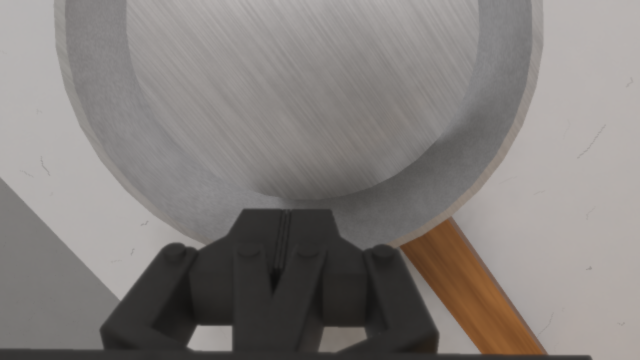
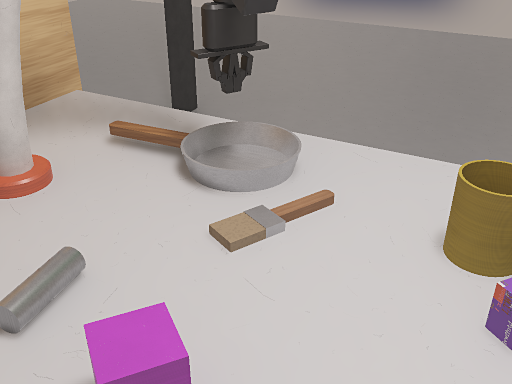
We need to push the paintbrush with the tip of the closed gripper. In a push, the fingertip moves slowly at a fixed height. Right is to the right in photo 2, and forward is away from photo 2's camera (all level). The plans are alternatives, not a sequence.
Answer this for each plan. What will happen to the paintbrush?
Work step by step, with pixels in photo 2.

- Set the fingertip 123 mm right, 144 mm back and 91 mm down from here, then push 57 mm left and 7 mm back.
Center of mass: [269, 219]
Path: [335, 208] to [286, 211]
Looking along the push, its line passes 9 mm right of the center of mass.
Pushing on the right turns it counterclockwise.
Answer: It slides, and turns counterclockwise by about 15° (seen from above).

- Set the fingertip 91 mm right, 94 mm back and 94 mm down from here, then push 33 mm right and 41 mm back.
Center of mass: [269, 219]
Path: [304, 189] to [335, 206]
Looking along the push, its line passes 77 mm left of the center of mass.
Pushing on the left turns it clockwise.
Answer: It slides, and turns clockwise by about 20° (seen from above).

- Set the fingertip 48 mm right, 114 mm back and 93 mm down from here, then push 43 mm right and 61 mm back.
Center of mass: [269, 219]
Path: [269, 196] to [310, 224]
Looking along the push, its line passes 29 mm left of the center of mass.
Pushing on the left turns it clockwise.
Answer: It slides, and turns clockwise by about 40° (seen from above).

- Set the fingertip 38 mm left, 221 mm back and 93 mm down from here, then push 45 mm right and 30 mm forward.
Center of mass: [269, 219]
Path: [187, 248] to [232, 231]
Looking along the push, its line passes 1 mm right of the center of mass.
That leaves almost no lever to turn it.
Answer: It slides along with almost no turn.

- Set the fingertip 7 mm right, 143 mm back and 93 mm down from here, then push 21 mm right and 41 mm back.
Center of mass: [269, 219]
Path: [234, 209] to [252, 229]
Looking along the push, its line passes 27 mm right of the center of mass.
Pushing on the right turns it counterclockwise.
Answer: It slides, and turns counterclockwise by about 25° (seen from above).

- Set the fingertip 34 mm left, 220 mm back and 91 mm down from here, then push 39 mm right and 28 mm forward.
Center of mass: [269, 219]
Path: [191, 246] to [230, 231]
The line of the push goes through the center of mass.
That leaves almost no lever to turn it.
Answer: It slides along with almost no turn.

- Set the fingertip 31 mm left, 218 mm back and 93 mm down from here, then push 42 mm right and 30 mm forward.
Center of mass: [269, 219]
Path: [194, 246] to [236, 230]
The line of the push goes through the center of mass.
That leaves almost no lever to turn it.
Answer: It slides along with almost no turn.

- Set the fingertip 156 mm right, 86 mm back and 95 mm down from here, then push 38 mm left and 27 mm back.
Center of mass: [269, 219]
Path: [355, 186] to [327, 197]
The line of the push goes through the center of mass.
That leaves almost no lever to turn it.
Answer: It slides along with almost no turn.
